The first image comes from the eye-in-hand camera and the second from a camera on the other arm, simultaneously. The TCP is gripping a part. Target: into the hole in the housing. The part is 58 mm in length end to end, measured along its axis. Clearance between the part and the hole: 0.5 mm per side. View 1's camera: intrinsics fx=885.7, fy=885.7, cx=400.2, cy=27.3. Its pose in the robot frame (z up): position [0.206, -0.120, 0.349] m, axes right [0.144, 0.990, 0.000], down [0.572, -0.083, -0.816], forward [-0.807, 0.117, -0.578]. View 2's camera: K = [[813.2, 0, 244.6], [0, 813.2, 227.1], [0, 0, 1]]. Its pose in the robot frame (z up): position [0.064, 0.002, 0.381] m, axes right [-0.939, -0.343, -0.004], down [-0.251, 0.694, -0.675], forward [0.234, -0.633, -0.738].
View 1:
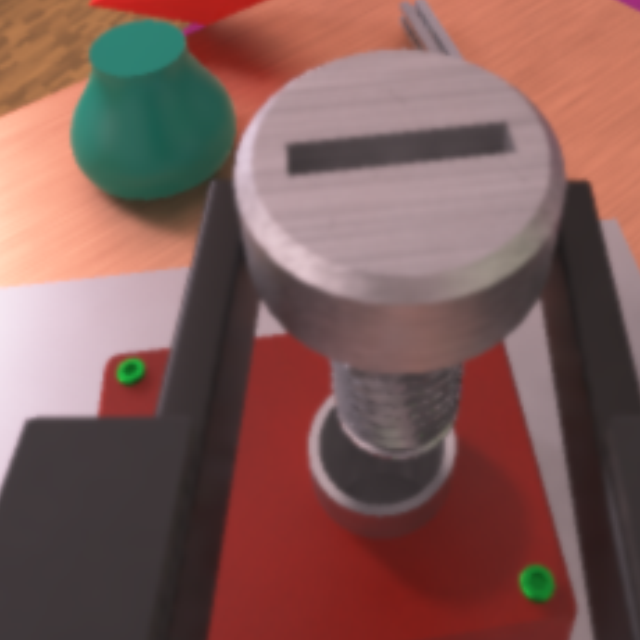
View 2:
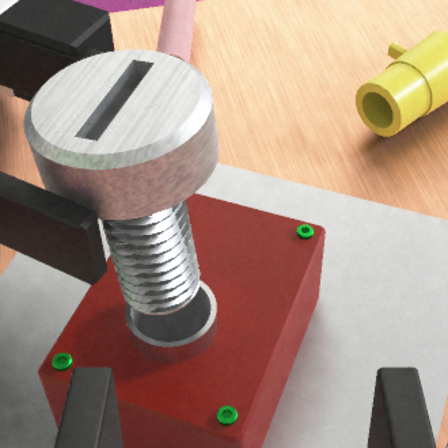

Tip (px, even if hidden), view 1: (397, 398)
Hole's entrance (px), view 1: (382, 440)
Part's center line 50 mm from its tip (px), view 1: (400, 192)
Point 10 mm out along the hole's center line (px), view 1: (381, 406)
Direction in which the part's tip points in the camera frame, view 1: [-0.01, 0.76, 0.65]
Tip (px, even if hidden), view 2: (161, 286)
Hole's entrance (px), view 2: (171, 308)
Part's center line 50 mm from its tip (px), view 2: (123, 129)
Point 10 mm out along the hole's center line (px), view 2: (168, 284)
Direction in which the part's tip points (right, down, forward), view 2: [0.08, 0.70, 0.71]
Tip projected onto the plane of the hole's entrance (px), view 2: (165, 315)
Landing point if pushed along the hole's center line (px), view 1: (397, 441)
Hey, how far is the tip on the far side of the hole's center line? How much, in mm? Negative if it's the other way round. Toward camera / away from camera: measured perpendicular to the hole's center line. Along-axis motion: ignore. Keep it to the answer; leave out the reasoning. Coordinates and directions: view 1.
-0.1
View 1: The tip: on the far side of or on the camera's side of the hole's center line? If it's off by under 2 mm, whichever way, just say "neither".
neither
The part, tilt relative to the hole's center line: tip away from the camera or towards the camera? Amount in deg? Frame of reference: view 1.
Away, 5°
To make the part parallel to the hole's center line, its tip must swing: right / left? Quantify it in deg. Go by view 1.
0°
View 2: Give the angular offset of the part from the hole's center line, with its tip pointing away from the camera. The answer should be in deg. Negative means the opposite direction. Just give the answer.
-3
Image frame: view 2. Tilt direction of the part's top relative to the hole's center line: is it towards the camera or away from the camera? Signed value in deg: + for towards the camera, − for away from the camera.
-3
